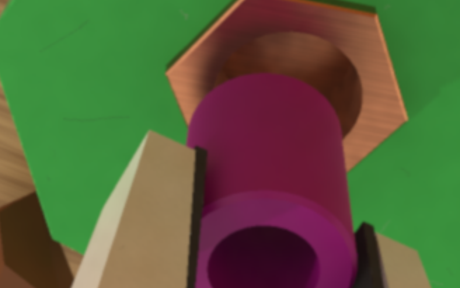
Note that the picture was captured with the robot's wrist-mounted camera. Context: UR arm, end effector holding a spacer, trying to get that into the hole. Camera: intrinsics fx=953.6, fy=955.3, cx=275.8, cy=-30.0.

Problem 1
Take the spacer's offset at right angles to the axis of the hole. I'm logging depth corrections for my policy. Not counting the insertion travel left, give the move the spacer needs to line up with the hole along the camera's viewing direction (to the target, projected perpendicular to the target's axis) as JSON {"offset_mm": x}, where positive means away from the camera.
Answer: {"offset_mm": -2}

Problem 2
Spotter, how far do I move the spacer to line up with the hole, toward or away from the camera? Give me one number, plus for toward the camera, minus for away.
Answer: +2 mm

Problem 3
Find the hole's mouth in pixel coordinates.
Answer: (288, 98)

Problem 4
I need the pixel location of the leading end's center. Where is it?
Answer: (264, 140)

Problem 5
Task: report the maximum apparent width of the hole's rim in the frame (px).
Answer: 149

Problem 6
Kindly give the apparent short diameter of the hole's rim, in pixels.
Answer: 128

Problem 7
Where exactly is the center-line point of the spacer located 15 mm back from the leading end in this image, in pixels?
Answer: (264, 203)

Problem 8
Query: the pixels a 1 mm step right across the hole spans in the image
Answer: 6.3

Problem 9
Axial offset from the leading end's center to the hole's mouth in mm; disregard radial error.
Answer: 8 mm

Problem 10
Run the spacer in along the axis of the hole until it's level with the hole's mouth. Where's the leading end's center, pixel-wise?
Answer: (264, 112)

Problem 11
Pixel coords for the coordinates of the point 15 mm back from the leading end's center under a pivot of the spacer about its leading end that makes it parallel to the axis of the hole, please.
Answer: (264, 202)
